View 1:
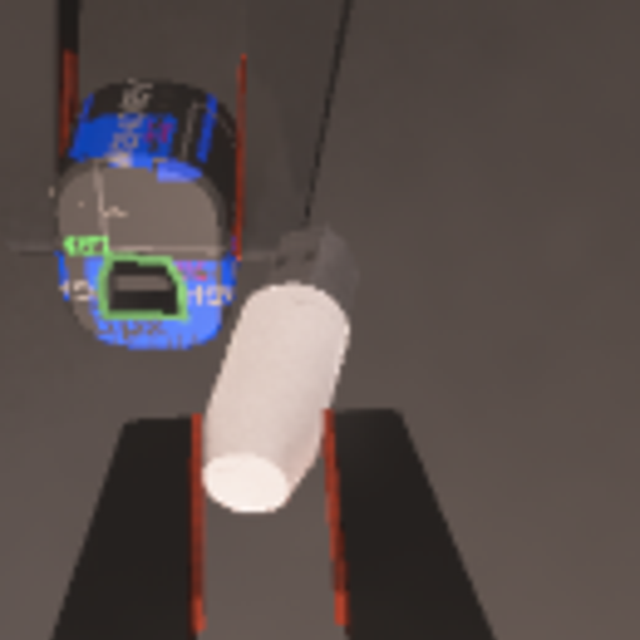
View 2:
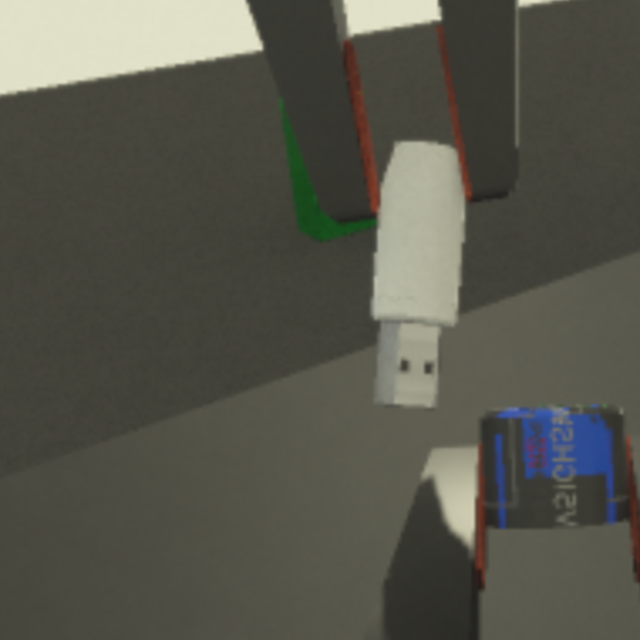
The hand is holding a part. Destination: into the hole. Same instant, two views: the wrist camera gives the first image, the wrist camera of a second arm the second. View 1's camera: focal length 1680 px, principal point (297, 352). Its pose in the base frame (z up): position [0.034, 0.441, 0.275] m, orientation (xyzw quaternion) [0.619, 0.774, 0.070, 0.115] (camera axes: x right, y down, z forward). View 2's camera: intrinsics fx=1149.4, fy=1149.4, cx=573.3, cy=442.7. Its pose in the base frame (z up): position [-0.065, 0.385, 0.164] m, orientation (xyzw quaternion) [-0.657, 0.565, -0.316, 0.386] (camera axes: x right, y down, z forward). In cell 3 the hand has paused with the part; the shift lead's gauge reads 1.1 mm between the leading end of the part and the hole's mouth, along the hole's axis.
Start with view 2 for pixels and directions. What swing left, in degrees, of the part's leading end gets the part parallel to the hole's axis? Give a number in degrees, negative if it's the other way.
-7
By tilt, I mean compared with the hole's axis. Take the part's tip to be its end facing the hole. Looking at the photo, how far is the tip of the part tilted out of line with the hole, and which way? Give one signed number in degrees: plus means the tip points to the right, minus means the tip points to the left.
-7°
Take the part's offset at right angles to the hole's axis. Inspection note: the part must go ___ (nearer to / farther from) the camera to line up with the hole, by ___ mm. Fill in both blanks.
Farther from, 5.6 mm
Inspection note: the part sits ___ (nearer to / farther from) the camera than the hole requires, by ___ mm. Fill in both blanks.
Nearer to, 5.6 mm
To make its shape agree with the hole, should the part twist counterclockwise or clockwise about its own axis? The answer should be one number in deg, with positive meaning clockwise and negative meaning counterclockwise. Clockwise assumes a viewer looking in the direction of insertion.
21
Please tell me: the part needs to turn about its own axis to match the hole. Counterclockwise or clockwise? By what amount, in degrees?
21° clockwise
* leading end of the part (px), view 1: (317, 252)
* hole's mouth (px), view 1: (141, 287)
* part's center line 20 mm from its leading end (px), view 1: (281, 369)
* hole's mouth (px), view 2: (555, 406)
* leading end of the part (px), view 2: (407, 406)
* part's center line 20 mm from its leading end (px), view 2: (418, 266)
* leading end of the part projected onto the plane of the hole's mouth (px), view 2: (407, 414)
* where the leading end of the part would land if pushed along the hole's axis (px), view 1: (317, 246)
